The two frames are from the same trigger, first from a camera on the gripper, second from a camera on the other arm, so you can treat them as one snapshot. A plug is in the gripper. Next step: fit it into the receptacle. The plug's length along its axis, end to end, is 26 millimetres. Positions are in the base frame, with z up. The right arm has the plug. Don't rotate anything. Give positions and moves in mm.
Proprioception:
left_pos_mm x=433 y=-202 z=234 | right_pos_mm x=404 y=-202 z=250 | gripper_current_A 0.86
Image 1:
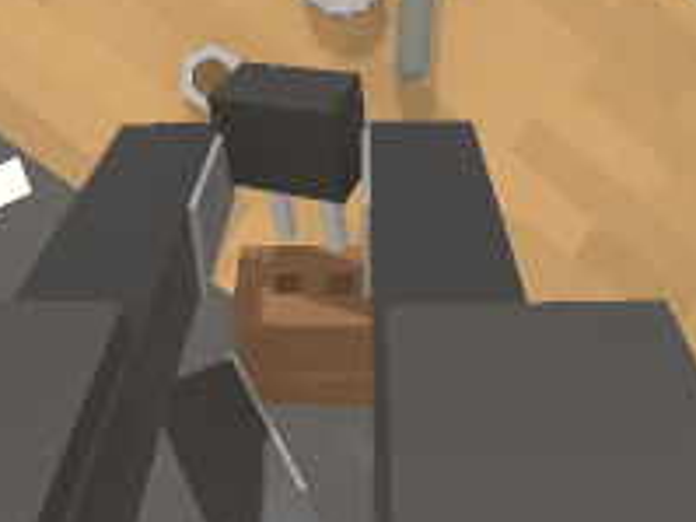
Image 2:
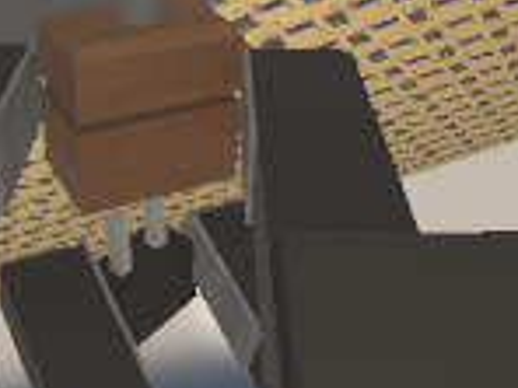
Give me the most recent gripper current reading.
0.86 A
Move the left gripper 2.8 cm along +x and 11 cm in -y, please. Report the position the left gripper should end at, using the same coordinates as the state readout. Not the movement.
x=461 y=-312 z=234
